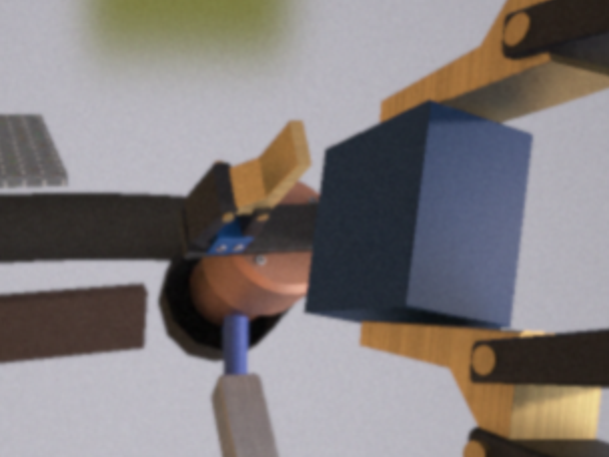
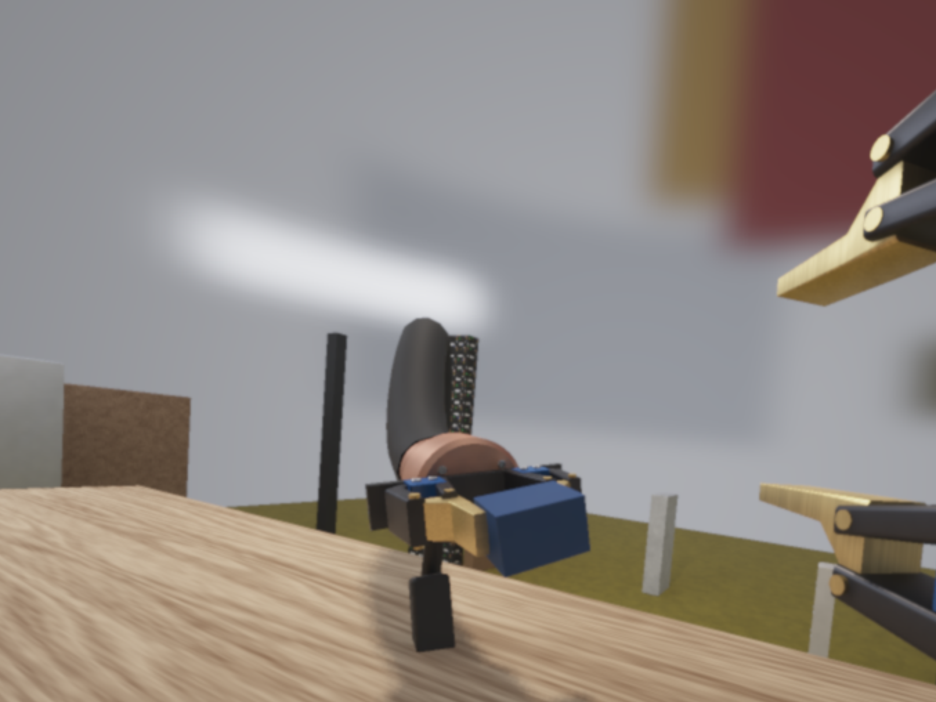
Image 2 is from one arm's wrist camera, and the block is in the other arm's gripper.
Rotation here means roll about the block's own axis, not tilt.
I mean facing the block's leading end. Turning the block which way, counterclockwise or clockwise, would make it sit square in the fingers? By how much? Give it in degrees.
clockwise, 5.3°
